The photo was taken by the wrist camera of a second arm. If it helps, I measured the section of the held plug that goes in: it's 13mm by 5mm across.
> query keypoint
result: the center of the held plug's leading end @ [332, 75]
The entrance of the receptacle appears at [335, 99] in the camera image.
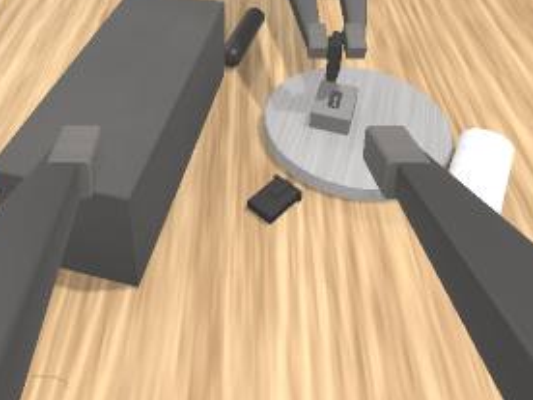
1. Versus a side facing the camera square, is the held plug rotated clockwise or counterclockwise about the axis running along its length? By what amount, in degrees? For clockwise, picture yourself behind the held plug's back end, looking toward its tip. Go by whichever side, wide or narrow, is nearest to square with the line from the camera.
Hard to tell from this view: probably between 24° clockwise and 4° counterclockwise. I'd look again from closer, or from another side.
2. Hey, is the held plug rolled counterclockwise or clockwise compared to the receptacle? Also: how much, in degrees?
Hard to tell from this view: somewhere between 9° clockwise and 19° counterclockwise. A closer look or another angle would help.
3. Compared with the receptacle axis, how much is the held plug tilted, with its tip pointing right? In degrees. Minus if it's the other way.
1
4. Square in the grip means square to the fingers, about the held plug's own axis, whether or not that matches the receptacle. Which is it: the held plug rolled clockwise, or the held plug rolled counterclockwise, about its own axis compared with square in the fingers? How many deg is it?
Can't tell exactly from this view: probably between 36° clockwise and 8° clockwise. A closer look or another angle would help.
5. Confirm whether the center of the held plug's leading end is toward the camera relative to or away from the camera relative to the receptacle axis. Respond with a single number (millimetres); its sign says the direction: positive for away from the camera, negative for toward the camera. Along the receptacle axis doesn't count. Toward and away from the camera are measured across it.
4.5
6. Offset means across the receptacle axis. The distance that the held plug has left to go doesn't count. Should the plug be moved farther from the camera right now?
No
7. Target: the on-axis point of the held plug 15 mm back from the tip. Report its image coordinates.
[335, 48]
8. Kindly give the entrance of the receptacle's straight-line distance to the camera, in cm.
29.4 cm
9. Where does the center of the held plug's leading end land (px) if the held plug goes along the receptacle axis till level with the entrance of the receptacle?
[330, 93]
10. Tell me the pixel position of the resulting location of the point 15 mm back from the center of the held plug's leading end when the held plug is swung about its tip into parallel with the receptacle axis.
[336, 49]
